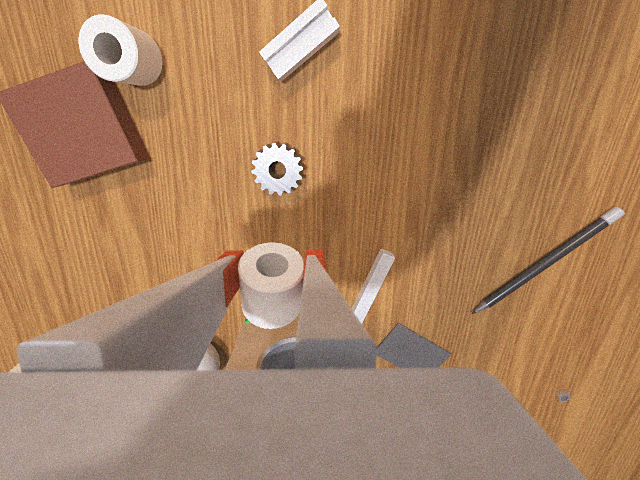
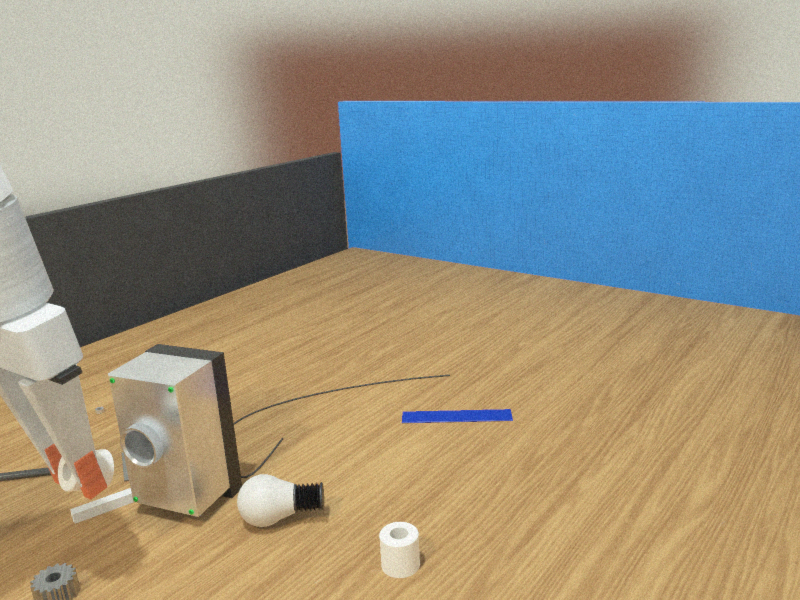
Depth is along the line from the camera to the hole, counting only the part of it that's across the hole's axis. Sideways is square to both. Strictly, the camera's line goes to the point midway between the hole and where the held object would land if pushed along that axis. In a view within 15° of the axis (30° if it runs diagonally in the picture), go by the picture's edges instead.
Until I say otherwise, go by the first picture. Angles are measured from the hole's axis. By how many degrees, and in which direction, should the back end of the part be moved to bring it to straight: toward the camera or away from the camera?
28.2°, away from the camera
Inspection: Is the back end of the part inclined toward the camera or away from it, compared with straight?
The back end is inclined 28.2° toward the camera.
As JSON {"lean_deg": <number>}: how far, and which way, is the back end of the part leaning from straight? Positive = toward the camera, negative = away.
{"lean_deg": 28.2}
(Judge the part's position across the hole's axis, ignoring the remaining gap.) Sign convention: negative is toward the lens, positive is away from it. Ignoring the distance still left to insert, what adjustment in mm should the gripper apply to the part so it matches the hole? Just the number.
2.3
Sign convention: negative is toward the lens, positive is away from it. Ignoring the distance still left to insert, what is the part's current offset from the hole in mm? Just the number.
-2.3
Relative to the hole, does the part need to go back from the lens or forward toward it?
Back from the lens, 2.3 mm.
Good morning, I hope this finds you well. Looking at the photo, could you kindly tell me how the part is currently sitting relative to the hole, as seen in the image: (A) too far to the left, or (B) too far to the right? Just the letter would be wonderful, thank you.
B
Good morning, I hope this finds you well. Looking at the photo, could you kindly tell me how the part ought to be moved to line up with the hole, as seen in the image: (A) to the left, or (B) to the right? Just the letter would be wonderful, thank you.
A
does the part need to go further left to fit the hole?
yes
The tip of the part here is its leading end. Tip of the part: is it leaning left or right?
Left.
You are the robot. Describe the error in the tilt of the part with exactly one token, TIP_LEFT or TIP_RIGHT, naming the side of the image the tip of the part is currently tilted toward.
TIP_LEFT
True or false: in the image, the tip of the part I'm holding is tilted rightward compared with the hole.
False
